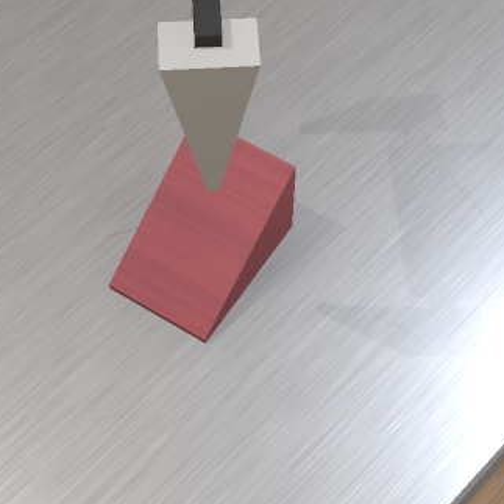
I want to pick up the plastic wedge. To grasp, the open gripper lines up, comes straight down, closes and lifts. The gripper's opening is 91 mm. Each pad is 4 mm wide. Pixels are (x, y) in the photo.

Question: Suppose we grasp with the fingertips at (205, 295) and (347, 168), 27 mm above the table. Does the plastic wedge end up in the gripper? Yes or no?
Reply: No
